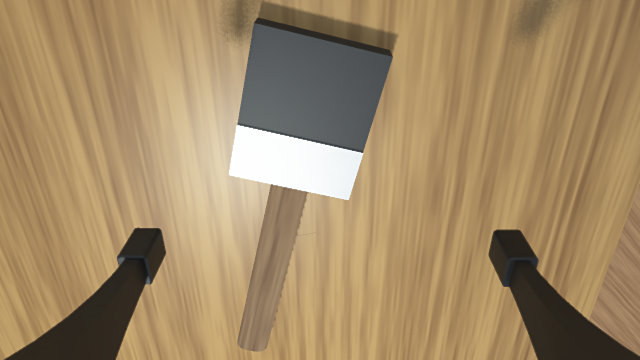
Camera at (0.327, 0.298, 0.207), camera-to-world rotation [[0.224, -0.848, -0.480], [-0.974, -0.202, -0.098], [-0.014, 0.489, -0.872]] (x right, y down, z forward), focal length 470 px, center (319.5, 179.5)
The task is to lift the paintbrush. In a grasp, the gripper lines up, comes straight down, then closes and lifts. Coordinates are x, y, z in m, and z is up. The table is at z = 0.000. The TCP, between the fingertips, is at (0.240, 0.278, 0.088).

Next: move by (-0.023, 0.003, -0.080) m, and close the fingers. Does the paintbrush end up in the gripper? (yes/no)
yes
